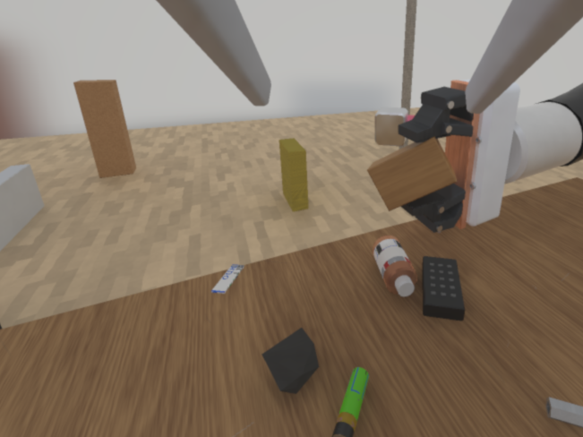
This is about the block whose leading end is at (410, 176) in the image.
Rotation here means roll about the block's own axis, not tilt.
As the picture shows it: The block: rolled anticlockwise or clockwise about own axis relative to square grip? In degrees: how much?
30° anticlockwise
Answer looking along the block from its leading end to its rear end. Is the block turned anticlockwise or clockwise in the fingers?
anticlockwise
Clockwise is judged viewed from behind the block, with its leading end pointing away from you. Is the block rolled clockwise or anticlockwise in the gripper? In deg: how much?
30° clockwise
